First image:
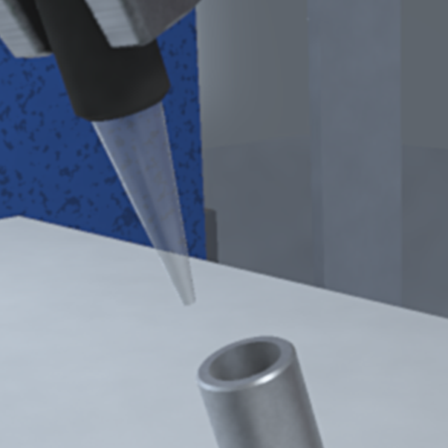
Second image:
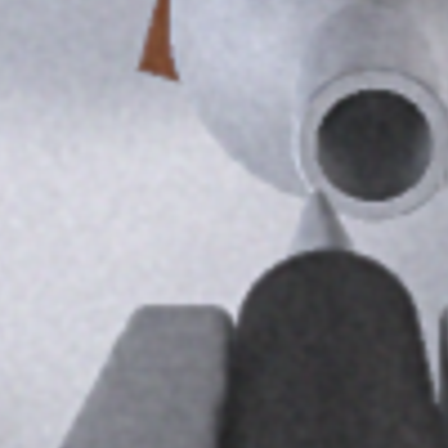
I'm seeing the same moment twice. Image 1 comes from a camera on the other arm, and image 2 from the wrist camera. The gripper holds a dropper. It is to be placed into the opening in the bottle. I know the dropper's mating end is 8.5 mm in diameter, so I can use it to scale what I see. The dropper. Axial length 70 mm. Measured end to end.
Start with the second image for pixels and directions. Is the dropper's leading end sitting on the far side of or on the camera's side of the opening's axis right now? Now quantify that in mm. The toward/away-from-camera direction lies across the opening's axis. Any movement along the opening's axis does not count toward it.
2 mm to the far side
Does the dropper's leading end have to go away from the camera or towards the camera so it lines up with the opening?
Towards
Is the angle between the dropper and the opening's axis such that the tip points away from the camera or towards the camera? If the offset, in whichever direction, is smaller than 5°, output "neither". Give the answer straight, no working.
neither
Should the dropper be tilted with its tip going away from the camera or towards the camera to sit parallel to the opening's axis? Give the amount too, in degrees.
2° away
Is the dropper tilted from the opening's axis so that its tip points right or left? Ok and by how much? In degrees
2° left
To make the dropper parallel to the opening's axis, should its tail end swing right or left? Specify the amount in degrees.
2° left
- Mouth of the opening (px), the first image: x=244, y=360
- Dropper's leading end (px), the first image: x=189, y=302
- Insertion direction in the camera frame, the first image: [0.24, 0.91, 0.33]
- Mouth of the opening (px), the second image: x=374, y=145
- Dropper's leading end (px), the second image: x=316, y=200
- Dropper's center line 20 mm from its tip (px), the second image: x=324, y=292
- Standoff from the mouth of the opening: 9 mm
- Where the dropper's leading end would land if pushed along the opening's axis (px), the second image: x=317, y=169
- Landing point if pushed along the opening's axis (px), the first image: x=209, y=363
